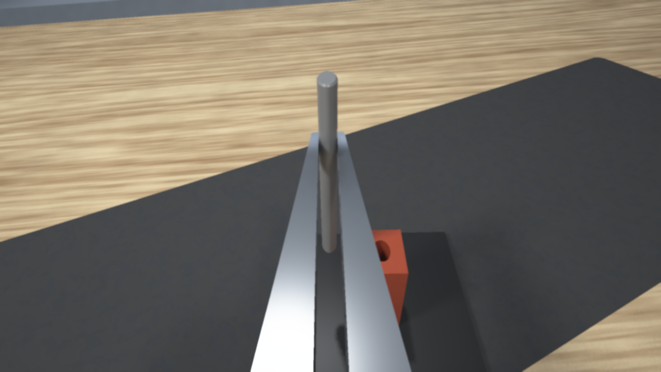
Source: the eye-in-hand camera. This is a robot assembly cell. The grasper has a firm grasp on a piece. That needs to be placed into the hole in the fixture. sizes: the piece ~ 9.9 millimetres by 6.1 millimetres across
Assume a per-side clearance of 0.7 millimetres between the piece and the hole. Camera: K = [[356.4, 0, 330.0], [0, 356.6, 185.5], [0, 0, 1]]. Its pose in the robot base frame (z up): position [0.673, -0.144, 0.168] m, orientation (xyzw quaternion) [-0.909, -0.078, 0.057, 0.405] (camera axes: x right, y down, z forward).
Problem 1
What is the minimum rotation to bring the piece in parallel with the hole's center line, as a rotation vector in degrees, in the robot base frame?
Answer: [0, -2, 0]
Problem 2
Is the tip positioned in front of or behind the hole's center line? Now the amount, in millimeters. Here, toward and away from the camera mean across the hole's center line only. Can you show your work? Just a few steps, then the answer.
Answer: Tip at (329, 244), hole at (381, 250)
Gap along the axis ≈ 2.2 mm
Pushed straight in, it lands at (329, 247)
Its miss has a component of 2.1 px away from the viewer
Scale that way ≈ 1.88 px/mm
Offset = 2.1 / 1.88 = 1.1 mm
Final answer: 1.1 mm behind
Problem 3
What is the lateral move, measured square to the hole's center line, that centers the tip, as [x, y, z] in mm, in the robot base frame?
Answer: [21.9, 1.7, 0.0]
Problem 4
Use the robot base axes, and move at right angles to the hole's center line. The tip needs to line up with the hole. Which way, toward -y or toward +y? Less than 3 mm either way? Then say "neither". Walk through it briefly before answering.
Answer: Move to the right ≈ 22.0 mm, along [0.99, 0.13, 0.00]
Move away from the viewer ≈ -1.1 mm, along [-0.13, 0.99, 0.00]
y: 22.0 × 0.13 + -1.1 × 0.99 = 1.8 mm
Final answer: neither
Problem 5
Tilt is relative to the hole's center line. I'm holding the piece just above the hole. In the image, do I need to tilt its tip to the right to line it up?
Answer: Yes
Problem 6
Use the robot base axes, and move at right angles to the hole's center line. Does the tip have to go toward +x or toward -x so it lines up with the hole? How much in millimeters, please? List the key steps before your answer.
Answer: Move to the right ≈ 22.0 mm, along [0.99, 0.13, 0.00]
Move away from the viewer ≈ -1.1 mm, along [-0.13, 0.99, 0.00]
x: 22.0 × 0.99 + -1.1 × -0.13 = 21.9 mm
Final answer: 21.9 mm +x
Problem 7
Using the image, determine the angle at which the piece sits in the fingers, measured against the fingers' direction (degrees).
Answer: 90
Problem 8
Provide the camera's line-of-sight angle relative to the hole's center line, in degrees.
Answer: 38
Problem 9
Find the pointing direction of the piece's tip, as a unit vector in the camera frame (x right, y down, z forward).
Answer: [0.01, 0.75, 0.67]
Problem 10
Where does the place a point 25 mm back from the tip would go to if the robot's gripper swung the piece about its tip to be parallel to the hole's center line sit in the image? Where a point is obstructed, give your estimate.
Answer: (326, 201)
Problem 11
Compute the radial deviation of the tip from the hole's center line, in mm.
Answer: 22.0
